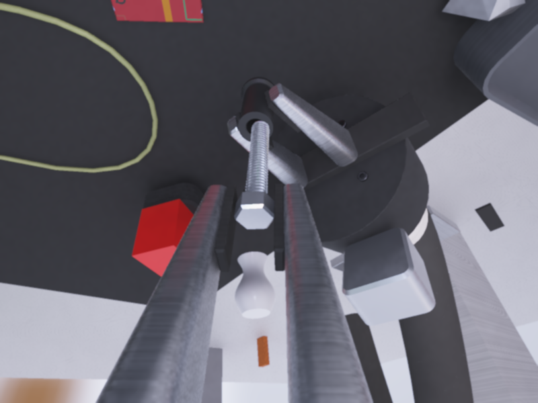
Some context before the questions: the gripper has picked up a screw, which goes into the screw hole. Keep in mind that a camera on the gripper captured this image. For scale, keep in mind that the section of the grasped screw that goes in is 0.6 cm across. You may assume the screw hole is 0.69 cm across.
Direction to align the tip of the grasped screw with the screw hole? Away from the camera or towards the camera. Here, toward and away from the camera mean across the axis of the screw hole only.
away

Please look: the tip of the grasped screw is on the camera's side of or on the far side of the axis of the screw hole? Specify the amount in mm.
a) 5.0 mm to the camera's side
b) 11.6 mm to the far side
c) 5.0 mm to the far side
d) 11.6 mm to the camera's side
a

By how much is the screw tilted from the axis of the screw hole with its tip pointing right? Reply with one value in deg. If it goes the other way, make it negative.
-0.8

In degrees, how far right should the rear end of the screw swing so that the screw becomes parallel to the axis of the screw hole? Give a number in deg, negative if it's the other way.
-0.8

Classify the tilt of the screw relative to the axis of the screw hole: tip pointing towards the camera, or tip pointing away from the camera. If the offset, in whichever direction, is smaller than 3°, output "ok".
towards

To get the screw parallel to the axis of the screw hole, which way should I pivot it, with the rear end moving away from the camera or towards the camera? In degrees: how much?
towards, 4.4°

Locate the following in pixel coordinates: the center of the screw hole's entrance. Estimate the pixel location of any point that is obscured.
(255, 128)

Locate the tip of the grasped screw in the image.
(260, 128)

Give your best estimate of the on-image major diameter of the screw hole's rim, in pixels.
19 px

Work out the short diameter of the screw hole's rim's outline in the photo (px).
17 px

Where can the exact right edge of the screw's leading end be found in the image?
(269, 129)

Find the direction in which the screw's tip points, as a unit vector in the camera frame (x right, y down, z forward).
[0.02, -0.74, 0.67]

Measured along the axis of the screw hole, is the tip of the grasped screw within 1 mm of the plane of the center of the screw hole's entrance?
no

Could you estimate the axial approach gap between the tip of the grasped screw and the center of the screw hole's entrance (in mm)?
8.3 mm

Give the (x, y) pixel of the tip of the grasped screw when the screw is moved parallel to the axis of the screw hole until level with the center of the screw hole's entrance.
(261, 116)
